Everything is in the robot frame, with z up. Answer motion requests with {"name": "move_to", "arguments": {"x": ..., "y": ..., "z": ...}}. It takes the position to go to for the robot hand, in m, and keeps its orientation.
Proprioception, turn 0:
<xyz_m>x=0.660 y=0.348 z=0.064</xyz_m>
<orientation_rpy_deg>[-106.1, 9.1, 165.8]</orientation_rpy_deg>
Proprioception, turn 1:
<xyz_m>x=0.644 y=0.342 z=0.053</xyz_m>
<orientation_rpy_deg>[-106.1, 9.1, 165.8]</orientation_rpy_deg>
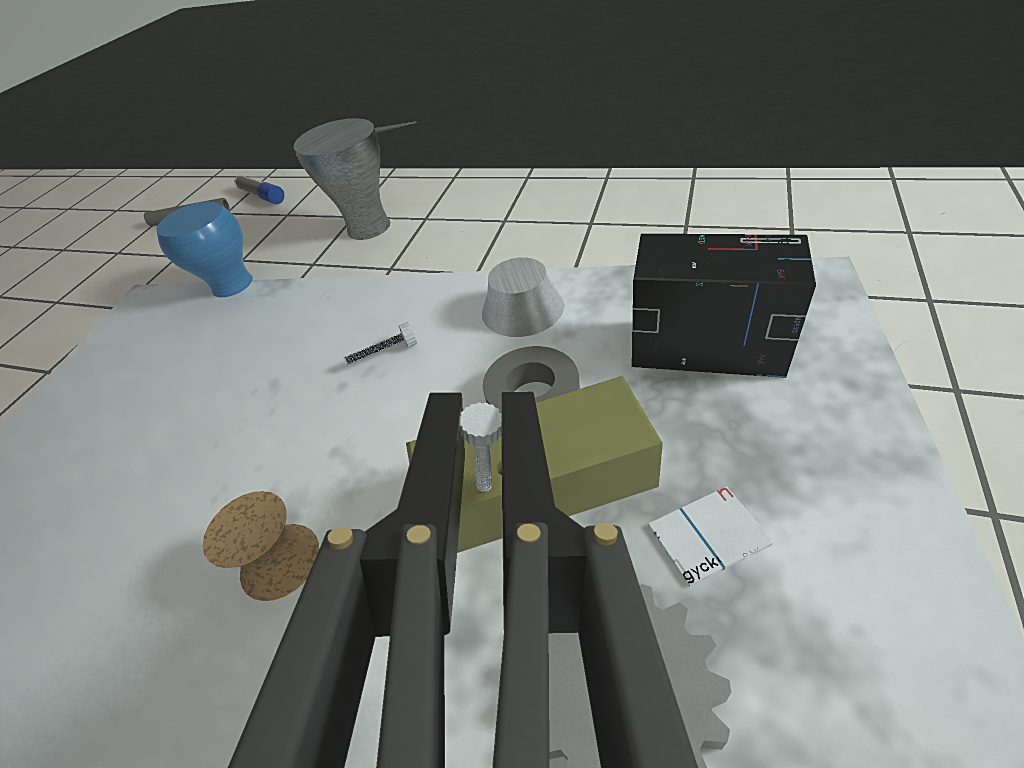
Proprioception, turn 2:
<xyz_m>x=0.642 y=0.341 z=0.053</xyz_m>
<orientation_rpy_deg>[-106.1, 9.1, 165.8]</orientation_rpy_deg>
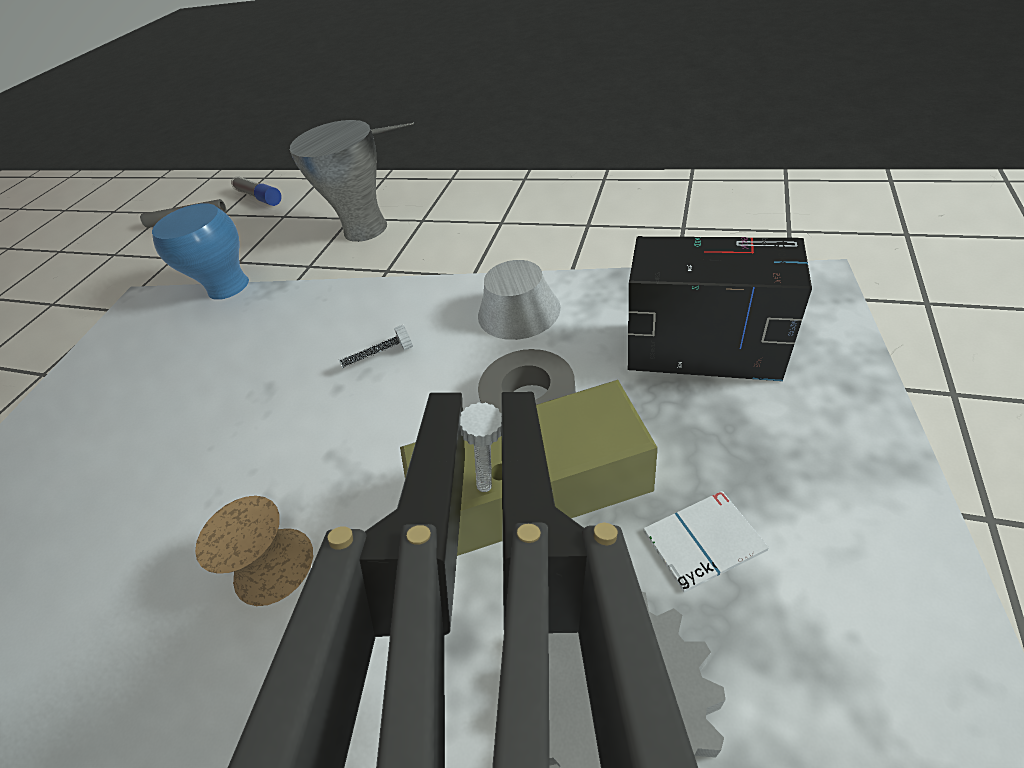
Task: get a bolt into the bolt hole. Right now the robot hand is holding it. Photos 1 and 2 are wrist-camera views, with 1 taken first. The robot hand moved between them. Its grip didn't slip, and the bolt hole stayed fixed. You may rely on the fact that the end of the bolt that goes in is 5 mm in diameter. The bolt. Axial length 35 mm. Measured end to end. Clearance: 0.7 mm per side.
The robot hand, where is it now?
x=0.642 y=0.341 z=0.053
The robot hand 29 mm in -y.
{"name": "move_to", "arguments": {"x": 0.642, "y": 0.312, "z": 0.053}}
